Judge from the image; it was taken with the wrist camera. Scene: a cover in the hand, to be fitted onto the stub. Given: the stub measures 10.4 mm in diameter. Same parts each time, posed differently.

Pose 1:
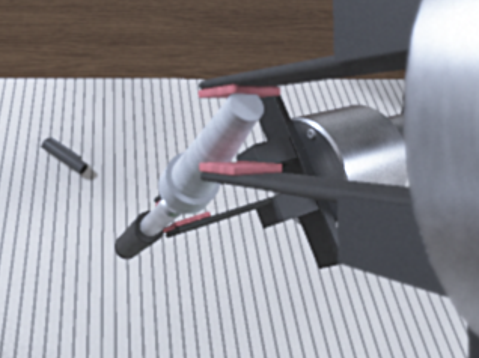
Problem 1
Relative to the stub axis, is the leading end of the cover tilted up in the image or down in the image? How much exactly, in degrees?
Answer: down, 10°
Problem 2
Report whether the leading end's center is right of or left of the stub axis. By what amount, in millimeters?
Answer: left, 2.8 mm
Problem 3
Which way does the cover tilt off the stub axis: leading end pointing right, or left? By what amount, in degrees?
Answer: left, 2°

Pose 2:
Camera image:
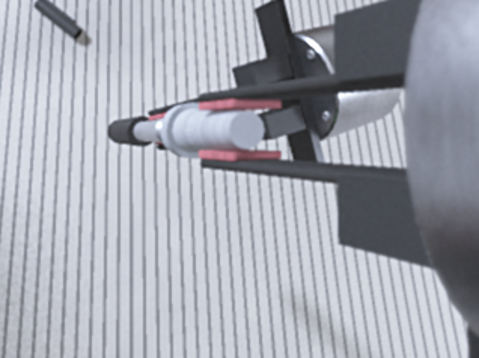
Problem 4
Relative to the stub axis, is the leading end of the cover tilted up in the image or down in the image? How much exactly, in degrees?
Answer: 0°
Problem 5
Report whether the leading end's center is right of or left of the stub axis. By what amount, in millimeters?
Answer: 0.0 mm
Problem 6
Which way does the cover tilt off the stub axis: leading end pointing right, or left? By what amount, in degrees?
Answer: 0°

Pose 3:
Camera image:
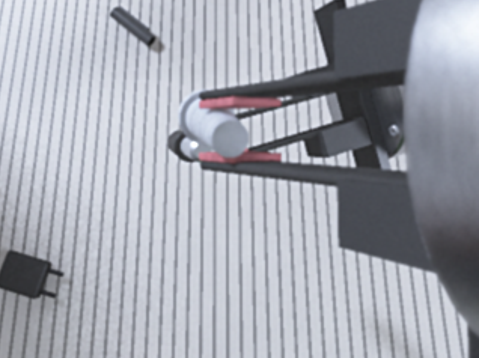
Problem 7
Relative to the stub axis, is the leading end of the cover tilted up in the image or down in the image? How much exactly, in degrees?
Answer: up, 8°
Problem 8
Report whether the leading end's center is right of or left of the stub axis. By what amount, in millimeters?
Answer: left, 0.7 mm
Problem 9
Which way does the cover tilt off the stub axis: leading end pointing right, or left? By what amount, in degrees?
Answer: 0°

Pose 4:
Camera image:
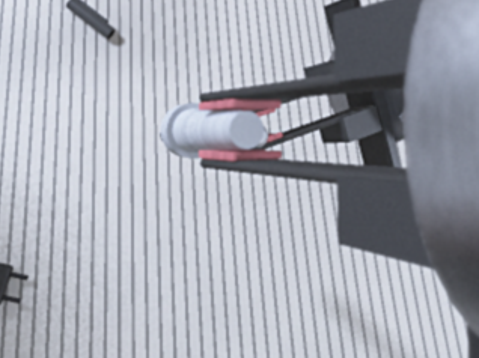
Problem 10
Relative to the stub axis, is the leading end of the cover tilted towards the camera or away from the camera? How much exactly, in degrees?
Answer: 0°
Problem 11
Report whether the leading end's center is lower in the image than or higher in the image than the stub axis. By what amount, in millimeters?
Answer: higher, 1.7 mm
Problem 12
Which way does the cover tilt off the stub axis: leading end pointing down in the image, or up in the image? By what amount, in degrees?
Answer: 0°

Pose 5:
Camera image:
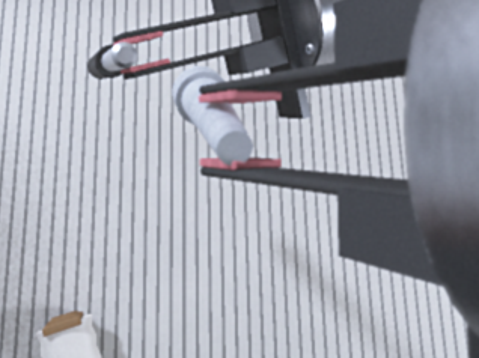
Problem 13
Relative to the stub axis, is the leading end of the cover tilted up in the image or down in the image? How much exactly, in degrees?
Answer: up, 14°
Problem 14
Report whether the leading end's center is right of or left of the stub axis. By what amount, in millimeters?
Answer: right, 25.2 mm
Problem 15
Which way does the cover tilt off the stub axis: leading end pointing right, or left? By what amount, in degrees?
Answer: right, 5°

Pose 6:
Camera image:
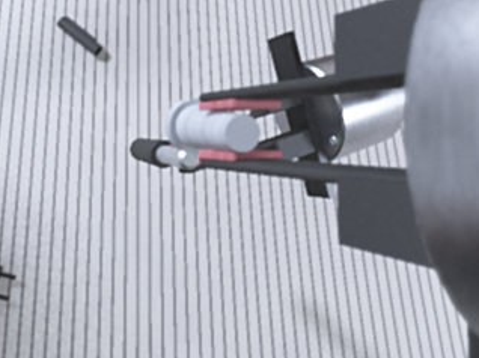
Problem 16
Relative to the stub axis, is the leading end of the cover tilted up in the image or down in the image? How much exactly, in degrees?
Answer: up, 3°
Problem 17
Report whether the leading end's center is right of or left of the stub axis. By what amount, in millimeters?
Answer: left, 12.8 mm
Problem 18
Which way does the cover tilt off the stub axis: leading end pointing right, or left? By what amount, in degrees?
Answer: right, 1°

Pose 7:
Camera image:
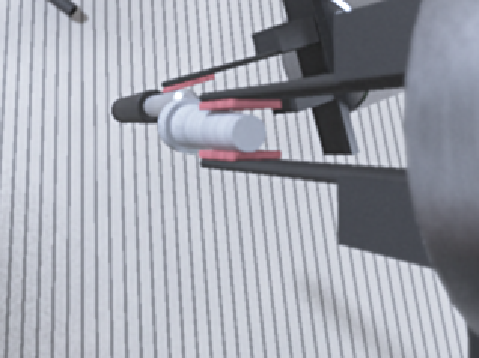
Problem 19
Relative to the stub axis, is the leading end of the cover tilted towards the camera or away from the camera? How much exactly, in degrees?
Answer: towards, 1°
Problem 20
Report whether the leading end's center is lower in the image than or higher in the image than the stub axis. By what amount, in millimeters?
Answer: lower, 8.7 mm
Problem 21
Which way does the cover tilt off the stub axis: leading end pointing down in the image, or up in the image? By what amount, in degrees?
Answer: up, 2°
